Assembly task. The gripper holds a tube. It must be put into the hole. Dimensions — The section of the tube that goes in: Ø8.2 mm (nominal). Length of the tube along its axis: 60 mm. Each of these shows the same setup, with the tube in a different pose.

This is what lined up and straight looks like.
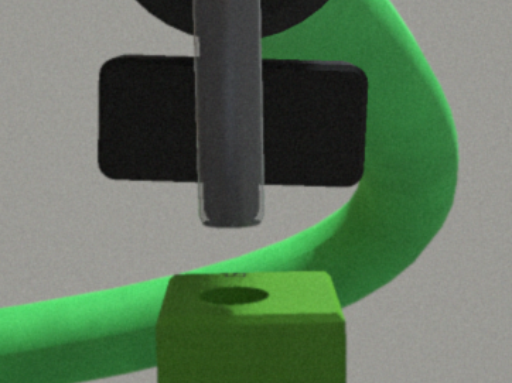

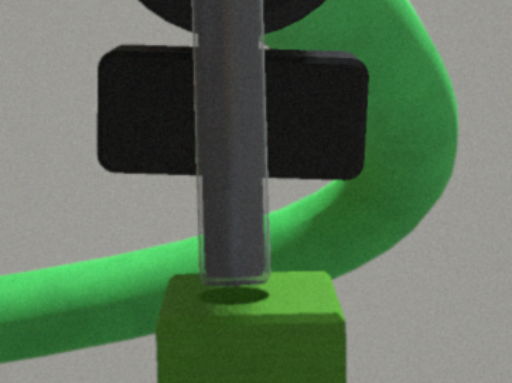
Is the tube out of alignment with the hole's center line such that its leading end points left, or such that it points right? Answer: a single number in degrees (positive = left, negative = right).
0

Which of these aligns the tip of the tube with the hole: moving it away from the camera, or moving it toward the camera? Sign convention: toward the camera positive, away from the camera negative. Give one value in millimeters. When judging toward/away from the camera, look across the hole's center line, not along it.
-11.1
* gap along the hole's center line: 4.4 mm

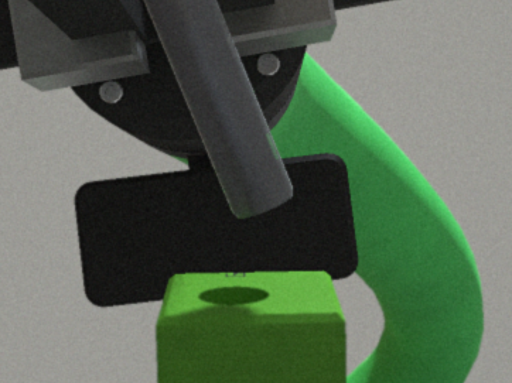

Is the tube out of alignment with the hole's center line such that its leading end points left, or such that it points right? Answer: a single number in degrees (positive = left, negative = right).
-21

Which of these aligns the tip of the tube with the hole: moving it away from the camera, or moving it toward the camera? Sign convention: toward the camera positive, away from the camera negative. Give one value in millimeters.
+1.0
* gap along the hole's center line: 11.2 mm

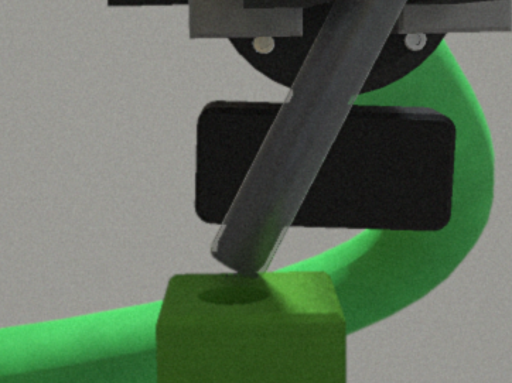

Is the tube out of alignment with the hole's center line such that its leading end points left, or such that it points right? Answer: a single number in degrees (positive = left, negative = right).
+28

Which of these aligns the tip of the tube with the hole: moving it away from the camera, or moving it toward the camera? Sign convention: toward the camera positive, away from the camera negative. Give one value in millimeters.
+8.9
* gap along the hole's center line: 1.9 mm

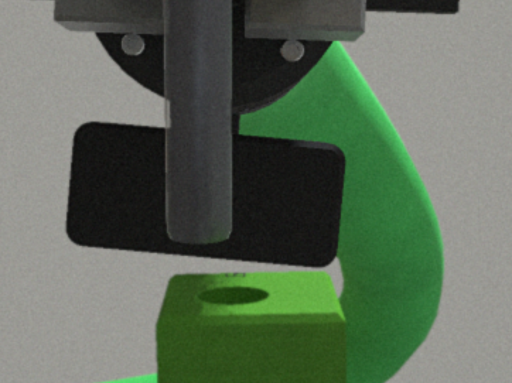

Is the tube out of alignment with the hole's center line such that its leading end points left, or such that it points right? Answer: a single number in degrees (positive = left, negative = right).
+1

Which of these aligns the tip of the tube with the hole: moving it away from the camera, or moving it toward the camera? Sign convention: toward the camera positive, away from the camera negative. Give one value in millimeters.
+0.8
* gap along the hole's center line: 7.5 mm

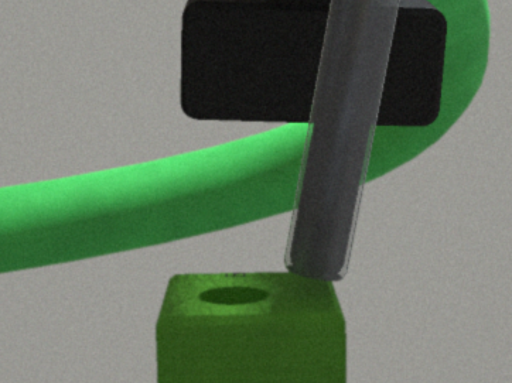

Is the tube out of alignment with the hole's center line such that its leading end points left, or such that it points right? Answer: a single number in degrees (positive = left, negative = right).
+11

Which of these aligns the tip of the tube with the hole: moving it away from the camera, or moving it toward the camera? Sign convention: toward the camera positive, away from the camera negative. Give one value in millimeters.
+1.4
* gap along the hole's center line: 2.4 mm

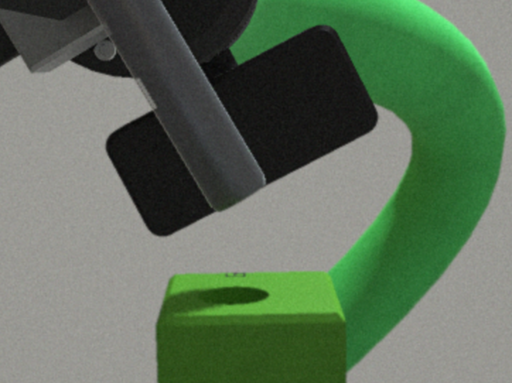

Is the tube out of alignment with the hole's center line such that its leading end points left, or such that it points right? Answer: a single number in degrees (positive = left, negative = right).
-29

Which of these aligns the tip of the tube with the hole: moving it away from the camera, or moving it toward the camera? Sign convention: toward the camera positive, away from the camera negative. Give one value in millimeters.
+8.2
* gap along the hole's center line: 11.1 mm

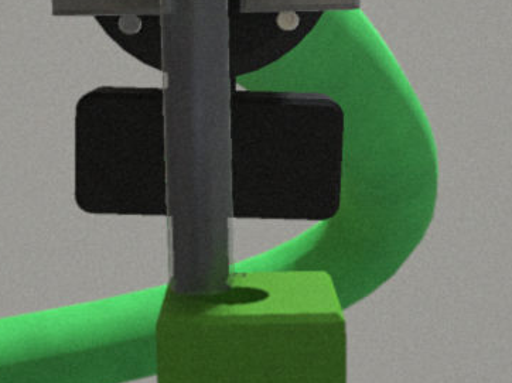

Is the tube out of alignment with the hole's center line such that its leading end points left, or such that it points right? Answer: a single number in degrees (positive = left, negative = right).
0

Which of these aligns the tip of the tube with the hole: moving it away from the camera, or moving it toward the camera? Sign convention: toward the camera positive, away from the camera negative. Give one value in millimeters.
+0.1
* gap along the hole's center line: 1.0 mm
